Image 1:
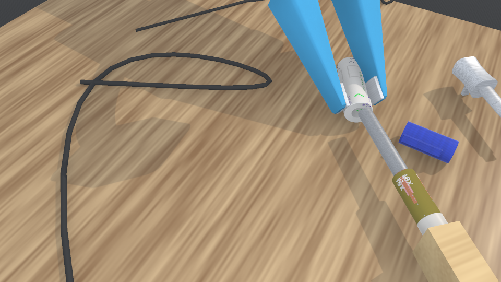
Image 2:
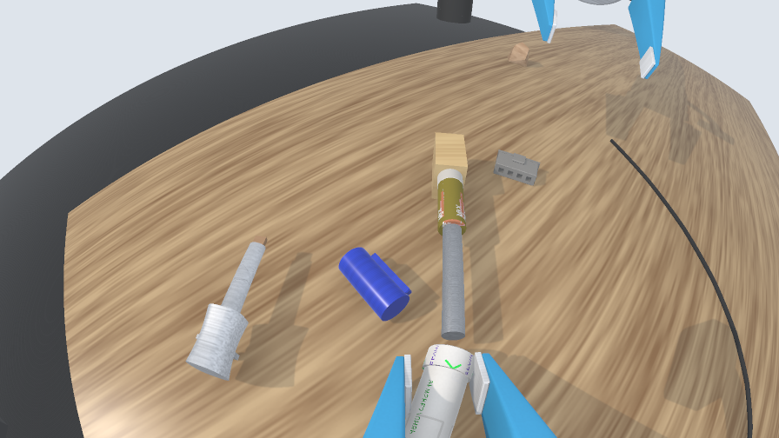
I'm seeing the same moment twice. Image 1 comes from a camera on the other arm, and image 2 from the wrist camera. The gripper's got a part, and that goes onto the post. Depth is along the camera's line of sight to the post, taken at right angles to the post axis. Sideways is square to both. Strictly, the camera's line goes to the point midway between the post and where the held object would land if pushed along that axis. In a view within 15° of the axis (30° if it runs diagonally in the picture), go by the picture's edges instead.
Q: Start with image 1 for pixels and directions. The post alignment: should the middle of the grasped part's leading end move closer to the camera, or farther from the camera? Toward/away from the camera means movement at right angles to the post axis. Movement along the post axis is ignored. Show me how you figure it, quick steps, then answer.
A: Image 1: leading end at (358, 112), post at (364, 112)
Image 2: leading end at (452, 354), post at (453, 336)
Let g be the gap along the axis, d the offset away from image 1's camera, and s the offset to the right in image 1
s ≈ -3.4 mm
In image 1 it looks 1.7 mm out along the axis: 0.8 g - 0.61 d = 1.7
In image 2 it looks 7.0 mm out along the axis: 0.93 g + 0.28 d - 0.25 s = 7.0
Solving: g = 5.3 mm, d = 4.2 mm
Final answer: Closer

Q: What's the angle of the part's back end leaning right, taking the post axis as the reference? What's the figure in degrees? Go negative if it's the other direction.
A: 13

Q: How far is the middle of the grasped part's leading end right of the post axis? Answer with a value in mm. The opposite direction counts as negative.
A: -3.4

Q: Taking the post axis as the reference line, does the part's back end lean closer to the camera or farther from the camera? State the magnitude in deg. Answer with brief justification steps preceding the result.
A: Leading end at (358, 112)
30 mm back along its center line: (352, 82)
If it were straight, that would be at (340, 82)
The difference has a component of 4.0 px farther from the camera
At about 0.97 px/mm, that's 4.0 / 0.97 = 4.1 mm
Its back end leans asin(4.1 / 30) = 8° that way, so its leading end points closer to the camera
Final answer: 8° farther
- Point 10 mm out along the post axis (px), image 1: (358, 101)
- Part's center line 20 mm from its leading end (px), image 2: (436, 404)
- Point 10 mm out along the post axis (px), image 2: (452, 362)
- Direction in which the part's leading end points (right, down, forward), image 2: [0.35, -0.69, 0.63]
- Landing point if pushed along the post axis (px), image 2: (452, 341)
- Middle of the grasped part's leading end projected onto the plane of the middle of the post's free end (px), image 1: (361, 118)

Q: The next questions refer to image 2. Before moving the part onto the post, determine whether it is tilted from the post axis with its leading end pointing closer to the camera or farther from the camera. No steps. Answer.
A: Farther

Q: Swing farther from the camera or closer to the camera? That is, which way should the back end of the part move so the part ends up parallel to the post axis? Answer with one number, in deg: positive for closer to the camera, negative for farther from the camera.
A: -2
